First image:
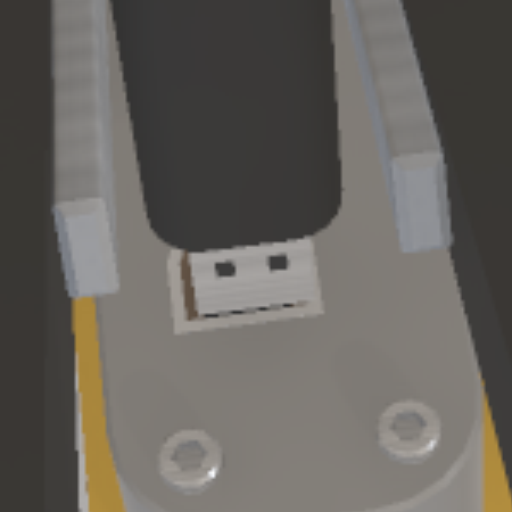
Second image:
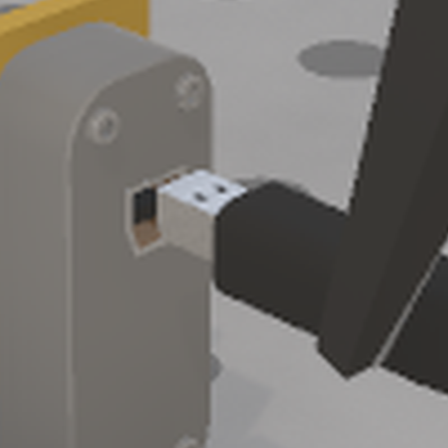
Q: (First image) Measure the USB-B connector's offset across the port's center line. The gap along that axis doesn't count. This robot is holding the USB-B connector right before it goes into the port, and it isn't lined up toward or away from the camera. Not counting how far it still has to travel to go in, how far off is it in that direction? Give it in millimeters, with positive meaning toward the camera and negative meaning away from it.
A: +3 mm
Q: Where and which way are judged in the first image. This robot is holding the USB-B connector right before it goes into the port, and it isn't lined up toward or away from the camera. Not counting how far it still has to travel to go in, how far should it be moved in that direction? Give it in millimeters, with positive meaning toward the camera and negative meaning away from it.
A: -3 mm
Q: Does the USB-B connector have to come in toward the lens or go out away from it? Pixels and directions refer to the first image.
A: out
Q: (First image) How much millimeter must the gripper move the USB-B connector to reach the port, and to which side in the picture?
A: 1 mm to the left
